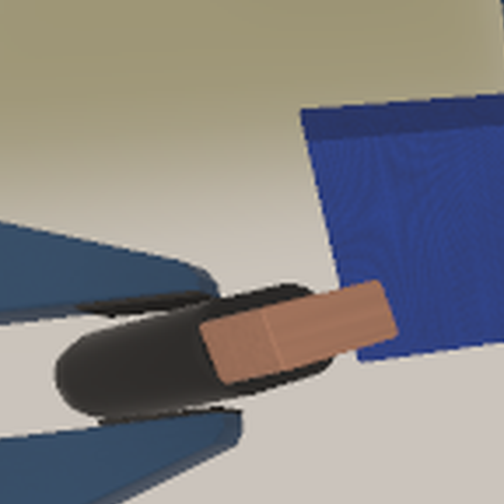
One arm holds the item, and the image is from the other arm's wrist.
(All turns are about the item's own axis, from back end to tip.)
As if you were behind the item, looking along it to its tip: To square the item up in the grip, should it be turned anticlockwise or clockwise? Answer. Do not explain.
Anticlockwise

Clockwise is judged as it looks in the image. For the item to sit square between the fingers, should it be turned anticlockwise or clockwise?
Clockwise
